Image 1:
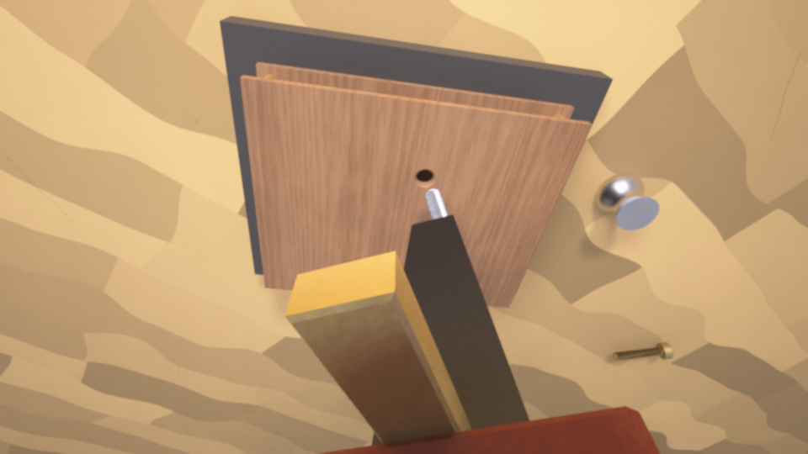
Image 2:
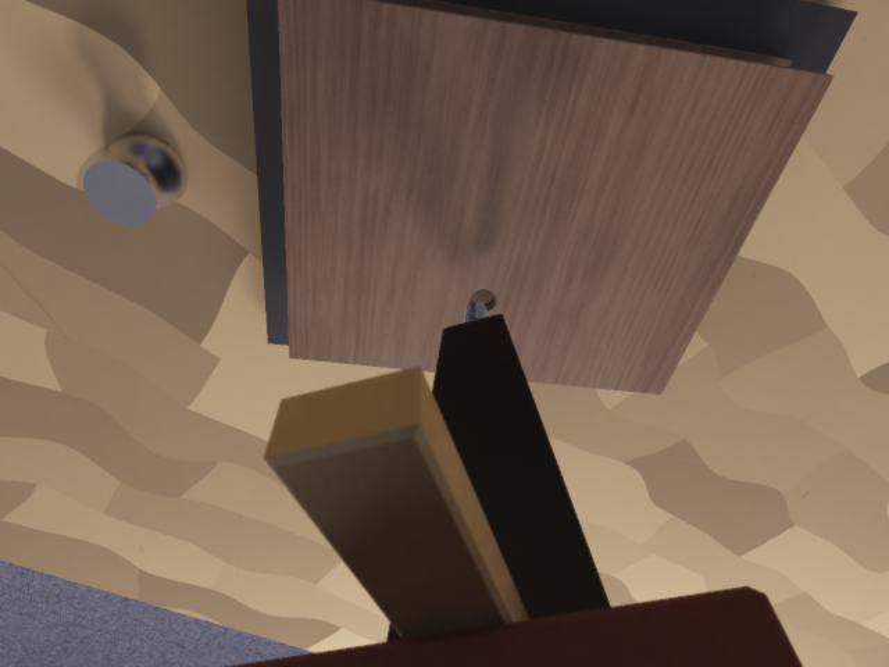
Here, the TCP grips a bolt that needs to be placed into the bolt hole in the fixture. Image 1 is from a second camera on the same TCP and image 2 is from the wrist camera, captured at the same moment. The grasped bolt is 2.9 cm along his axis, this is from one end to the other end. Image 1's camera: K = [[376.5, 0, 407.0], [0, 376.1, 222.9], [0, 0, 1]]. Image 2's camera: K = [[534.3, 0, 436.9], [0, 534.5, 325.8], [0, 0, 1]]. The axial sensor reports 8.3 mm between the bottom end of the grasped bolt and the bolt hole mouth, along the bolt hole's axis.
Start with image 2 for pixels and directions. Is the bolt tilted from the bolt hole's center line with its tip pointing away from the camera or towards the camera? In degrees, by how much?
Away, 8.1°
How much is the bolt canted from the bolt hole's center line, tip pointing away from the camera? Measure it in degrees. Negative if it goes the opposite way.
+8.1
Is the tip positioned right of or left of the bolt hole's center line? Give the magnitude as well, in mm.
Left, 2.3 mm
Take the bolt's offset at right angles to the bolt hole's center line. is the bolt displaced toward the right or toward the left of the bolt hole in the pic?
toward the left
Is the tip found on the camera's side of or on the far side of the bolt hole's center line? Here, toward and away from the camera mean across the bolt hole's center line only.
Camera's side
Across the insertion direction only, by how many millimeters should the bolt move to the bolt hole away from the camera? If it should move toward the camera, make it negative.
+2.7 mm
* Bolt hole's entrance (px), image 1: [425, 178]
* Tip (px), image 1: [433, 194]
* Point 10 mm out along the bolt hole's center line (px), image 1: [426, 191]
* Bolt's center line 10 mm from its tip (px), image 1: [438, 211]
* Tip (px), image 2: [476, 310]
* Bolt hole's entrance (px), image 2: [482, 300]
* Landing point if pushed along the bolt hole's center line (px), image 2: [474, 293]
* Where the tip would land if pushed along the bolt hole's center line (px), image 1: [431, 183]
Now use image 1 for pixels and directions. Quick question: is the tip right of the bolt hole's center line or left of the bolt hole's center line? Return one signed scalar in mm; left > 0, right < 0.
-2.3
